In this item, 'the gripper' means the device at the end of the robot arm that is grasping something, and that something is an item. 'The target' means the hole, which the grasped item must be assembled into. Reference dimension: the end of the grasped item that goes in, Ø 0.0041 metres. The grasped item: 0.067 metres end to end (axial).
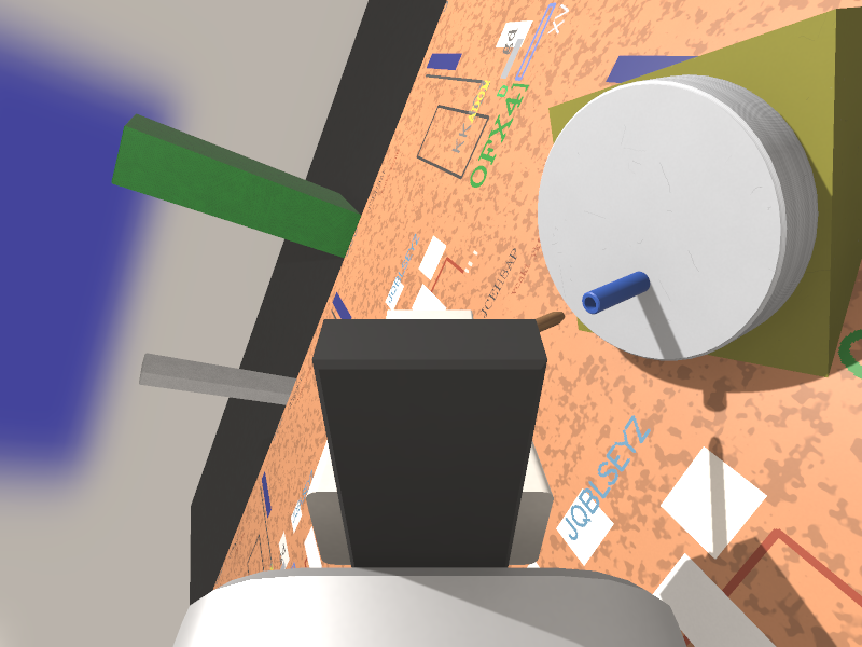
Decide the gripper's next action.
Shift the item 0.6 mm toward the camera. Then slide it straight in.
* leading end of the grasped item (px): [561, 315]
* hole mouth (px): [590, 303]
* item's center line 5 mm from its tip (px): [549, 320]
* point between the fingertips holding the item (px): [429, 352]
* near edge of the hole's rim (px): [594, 301]
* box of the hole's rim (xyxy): [584, 296, 595, 310]
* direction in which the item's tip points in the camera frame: [0.85, -0.32, 0.43]
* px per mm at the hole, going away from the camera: 2.4
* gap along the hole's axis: 11.5 mm
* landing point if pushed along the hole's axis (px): [588, 303]
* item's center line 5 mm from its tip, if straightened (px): [549, 320]
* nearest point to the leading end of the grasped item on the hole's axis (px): [563, 315]
